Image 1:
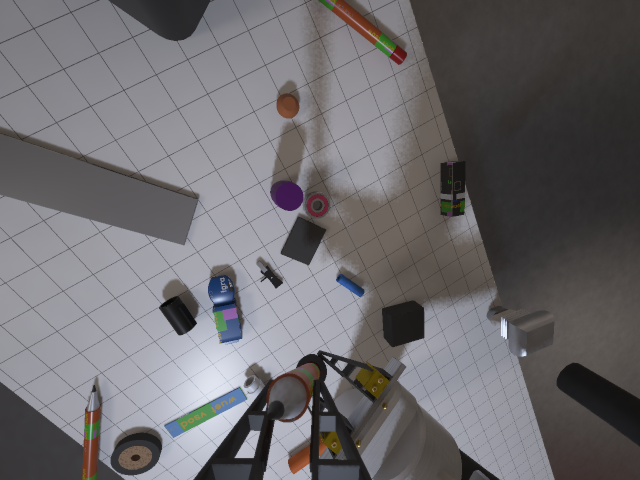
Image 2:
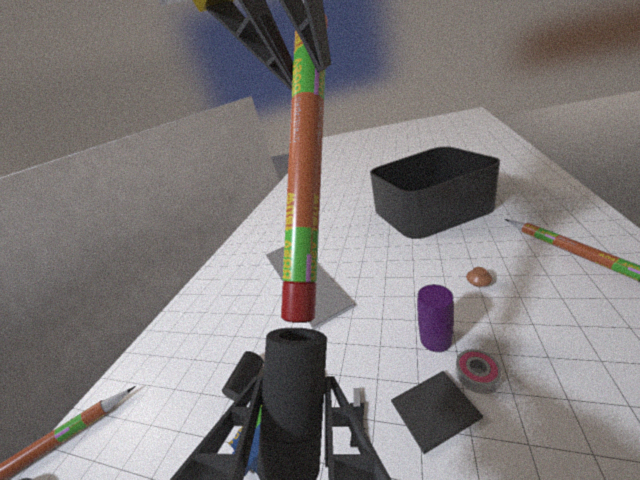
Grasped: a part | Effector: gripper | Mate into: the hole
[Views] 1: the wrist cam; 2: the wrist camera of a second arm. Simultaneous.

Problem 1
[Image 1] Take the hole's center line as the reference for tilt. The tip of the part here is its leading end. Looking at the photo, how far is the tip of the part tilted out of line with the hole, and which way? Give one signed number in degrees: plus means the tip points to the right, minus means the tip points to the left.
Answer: 2.4°
